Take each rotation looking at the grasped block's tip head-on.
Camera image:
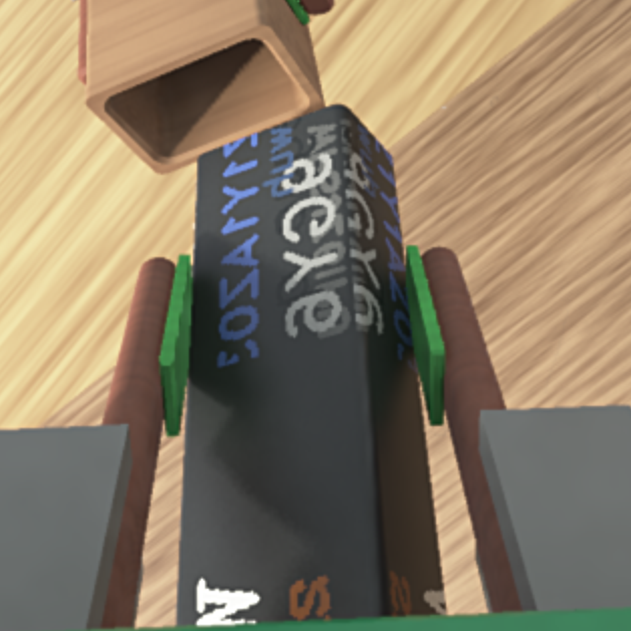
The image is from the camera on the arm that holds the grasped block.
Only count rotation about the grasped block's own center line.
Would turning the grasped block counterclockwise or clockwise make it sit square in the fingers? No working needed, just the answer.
counterclockwise
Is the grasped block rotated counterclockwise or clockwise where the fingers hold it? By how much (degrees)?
clockwise, 29°
